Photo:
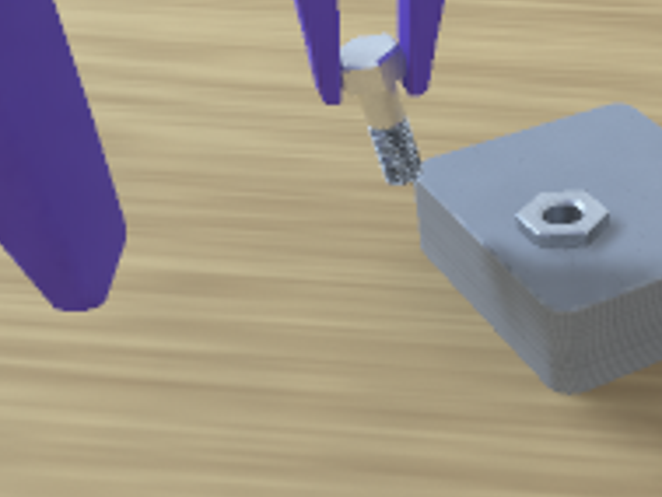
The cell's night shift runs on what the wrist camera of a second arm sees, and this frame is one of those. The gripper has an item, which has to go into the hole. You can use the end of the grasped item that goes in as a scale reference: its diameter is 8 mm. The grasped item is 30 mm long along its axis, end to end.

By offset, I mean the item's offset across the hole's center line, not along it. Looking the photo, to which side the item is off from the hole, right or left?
Left
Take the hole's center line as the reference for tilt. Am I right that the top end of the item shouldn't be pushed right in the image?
No
